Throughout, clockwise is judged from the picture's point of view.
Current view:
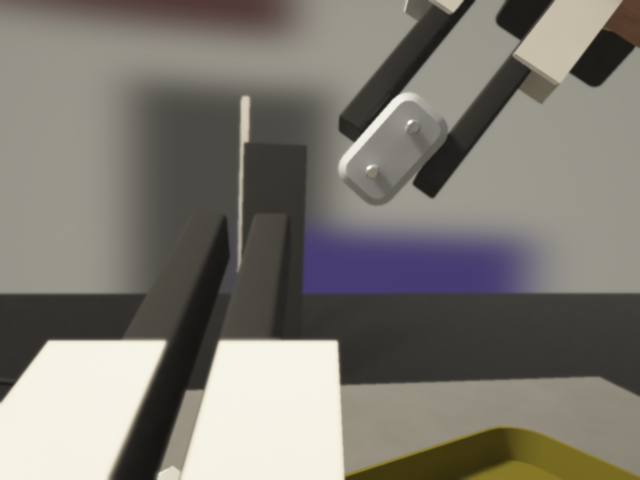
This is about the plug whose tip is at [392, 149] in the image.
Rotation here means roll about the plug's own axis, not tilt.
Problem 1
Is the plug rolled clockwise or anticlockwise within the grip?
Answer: Clockwise
